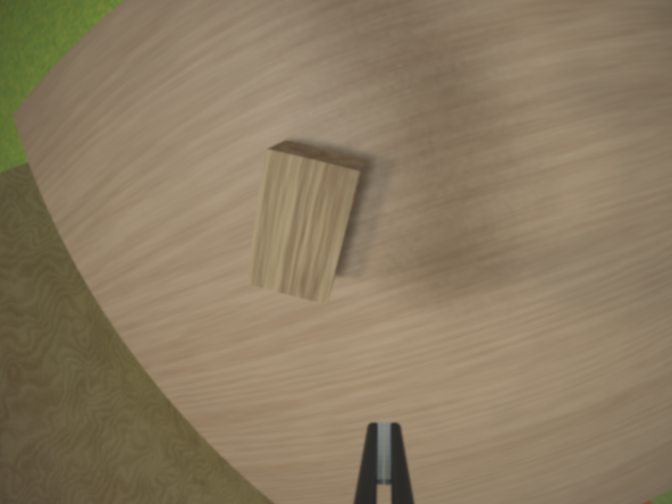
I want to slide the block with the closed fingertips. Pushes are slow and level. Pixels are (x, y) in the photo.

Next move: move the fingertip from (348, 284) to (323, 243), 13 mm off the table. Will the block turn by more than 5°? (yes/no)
yes
